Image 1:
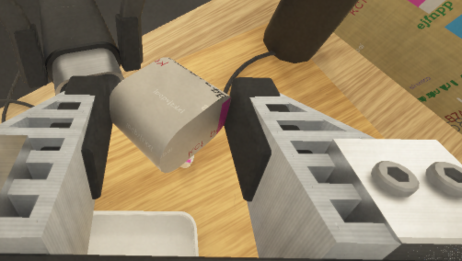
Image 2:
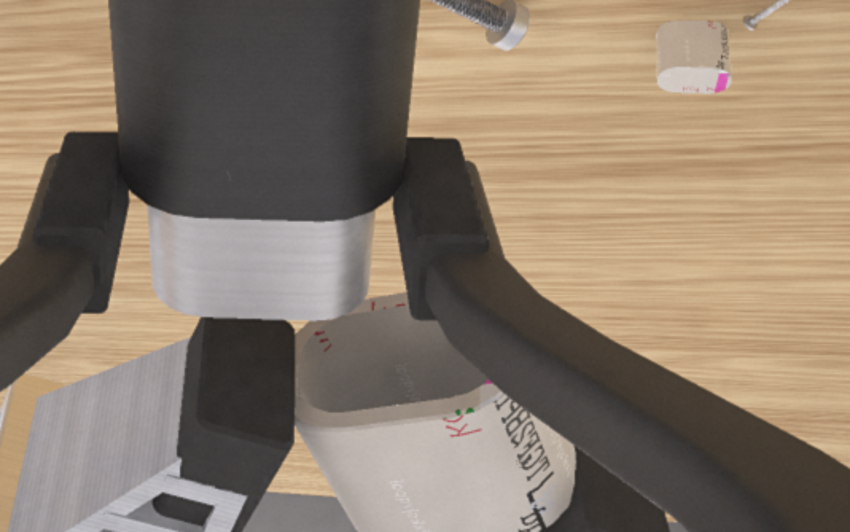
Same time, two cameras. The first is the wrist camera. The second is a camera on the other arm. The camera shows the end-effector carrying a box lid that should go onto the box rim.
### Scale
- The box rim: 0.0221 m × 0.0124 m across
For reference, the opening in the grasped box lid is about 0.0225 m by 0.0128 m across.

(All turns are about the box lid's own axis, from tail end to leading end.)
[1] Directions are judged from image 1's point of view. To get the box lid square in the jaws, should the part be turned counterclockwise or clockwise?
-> Clockwise

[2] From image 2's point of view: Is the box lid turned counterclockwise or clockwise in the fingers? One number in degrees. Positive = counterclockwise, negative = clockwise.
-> -3.8

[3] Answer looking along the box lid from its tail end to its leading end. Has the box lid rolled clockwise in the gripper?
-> No

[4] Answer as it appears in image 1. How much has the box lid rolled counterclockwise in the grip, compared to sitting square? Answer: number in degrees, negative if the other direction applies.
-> 3.8

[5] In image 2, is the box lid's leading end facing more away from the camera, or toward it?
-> Toward
